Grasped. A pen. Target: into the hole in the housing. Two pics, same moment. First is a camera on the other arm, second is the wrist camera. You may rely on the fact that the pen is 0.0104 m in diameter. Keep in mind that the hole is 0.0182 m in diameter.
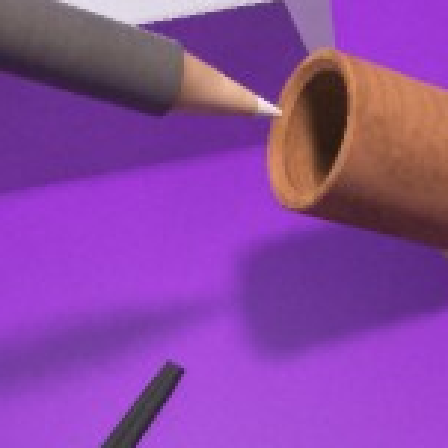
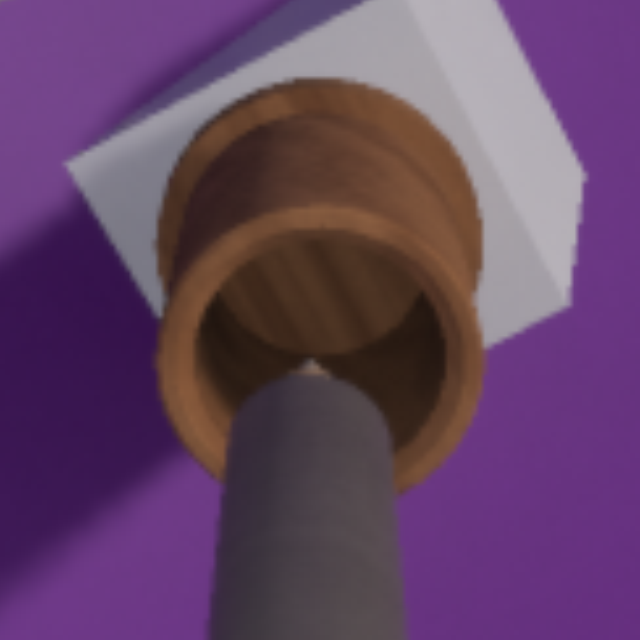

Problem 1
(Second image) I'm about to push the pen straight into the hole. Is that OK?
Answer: Yes. It's lined up and straight, so push it straight in.
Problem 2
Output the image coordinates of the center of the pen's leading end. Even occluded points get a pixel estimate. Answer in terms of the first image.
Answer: (280, 114)
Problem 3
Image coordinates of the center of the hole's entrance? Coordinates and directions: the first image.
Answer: (308, 129)
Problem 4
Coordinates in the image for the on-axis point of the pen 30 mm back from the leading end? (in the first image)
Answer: (51, 42)
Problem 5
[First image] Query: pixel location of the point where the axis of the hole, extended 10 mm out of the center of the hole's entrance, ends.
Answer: (240, 108)
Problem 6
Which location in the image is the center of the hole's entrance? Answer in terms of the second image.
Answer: (320, 366)
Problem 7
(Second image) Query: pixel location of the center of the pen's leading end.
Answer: (309, 368)
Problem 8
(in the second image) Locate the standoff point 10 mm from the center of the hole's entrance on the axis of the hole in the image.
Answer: (320, 415)
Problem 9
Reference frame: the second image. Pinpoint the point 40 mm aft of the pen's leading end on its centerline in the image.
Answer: (307, 615)
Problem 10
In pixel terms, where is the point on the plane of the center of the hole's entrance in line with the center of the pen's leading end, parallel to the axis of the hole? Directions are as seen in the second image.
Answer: (309, 350)
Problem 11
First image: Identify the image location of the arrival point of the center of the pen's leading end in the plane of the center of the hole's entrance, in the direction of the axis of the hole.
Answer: (306, 122)
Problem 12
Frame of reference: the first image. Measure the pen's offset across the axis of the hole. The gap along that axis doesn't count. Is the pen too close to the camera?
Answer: No.
